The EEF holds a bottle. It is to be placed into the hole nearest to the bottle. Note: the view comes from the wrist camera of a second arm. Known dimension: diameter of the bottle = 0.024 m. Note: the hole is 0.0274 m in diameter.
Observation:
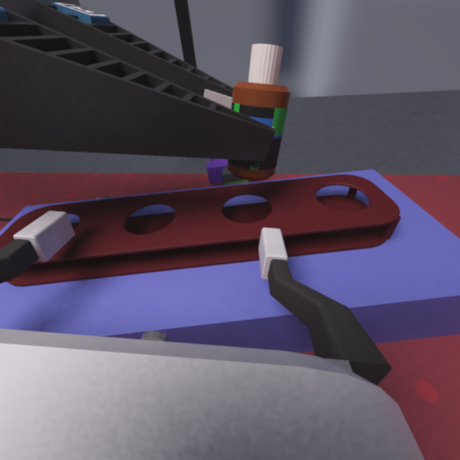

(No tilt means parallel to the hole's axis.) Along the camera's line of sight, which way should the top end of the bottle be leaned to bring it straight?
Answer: Toward the camera
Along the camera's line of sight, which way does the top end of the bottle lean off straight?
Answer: Away from the camera
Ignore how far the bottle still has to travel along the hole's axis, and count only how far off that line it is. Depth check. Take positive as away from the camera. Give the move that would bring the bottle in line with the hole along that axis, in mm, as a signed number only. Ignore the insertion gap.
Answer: -2.8
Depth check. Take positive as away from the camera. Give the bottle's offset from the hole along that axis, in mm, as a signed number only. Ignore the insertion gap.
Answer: +2.8
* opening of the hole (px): (246, 206)
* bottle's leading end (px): (250, 173)
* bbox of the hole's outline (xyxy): [221, 192, 271, 221]
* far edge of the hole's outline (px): (246, 192)
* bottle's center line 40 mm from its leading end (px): (263, 77)
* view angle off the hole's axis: 55 deg
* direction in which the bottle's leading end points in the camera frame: [-0.08, 0.84, 0.54]
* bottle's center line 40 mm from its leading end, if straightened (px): (248, 78)
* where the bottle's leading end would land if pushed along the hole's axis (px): (250, 203)
